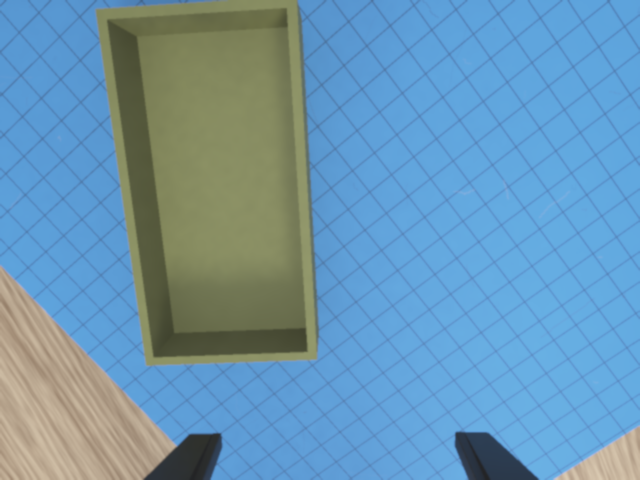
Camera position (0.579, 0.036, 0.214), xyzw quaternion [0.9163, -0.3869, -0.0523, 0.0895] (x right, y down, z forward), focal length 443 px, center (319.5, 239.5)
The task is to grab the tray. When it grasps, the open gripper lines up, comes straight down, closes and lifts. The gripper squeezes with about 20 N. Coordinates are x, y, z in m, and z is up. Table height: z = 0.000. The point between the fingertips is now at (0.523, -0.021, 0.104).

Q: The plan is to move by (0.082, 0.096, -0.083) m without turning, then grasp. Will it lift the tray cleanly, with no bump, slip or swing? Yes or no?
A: Yes

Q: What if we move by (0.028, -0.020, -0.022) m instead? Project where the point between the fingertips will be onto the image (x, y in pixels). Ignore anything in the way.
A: (441, 380)

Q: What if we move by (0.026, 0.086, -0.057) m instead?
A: (220, 153)

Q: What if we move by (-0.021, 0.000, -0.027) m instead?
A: (294, 425)

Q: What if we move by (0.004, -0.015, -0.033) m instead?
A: (374, 399)
